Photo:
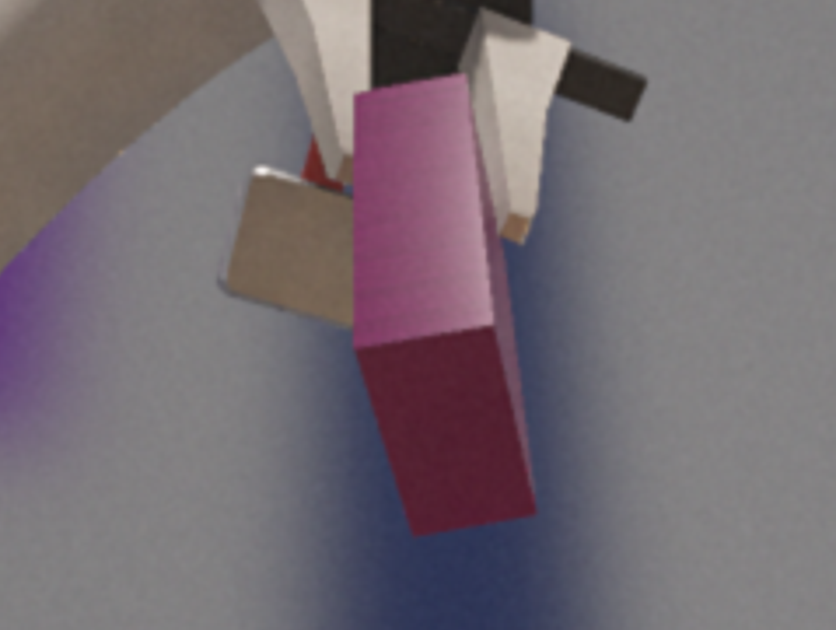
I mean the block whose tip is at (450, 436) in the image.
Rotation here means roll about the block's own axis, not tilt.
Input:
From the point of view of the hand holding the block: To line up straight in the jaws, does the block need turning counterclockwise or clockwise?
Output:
Counterclockwise

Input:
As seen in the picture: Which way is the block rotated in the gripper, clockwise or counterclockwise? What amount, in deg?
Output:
Counterclockwise, 32°
